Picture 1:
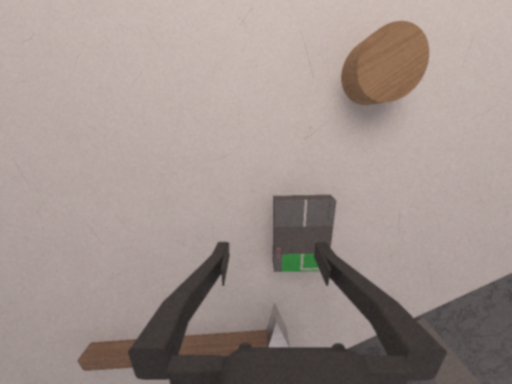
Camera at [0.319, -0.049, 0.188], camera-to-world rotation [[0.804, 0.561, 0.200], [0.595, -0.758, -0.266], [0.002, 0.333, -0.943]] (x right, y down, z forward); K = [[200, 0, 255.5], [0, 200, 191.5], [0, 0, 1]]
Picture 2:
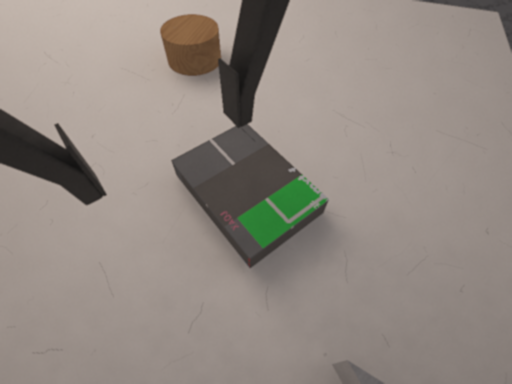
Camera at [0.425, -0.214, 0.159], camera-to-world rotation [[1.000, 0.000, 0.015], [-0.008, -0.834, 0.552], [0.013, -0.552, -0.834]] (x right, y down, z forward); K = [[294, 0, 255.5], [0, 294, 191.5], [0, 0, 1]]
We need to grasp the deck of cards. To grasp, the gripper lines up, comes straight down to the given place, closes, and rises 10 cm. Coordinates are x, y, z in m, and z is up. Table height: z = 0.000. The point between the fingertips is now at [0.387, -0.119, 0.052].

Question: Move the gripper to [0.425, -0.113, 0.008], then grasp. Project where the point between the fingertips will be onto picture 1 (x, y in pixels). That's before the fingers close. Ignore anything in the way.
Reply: [301, 237]

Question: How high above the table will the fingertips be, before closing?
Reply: 0.008 m

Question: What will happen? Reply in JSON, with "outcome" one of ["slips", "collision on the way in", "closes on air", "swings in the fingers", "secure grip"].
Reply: {"outcome": "secure grip"}

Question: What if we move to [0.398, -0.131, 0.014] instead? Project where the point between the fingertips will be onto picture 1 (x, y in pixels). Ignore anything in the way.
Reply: [270, 239]

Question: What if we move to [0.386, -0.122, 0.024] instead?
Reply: [266, 232]
